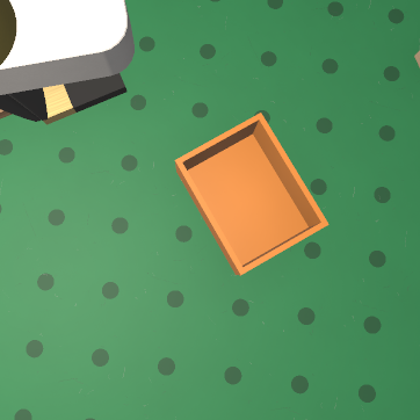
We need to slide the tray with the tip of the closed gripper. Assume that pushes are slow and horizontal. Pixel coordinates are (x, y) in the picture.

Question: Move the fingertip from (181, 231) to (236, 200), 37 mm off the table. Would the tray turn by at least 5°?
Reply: No.
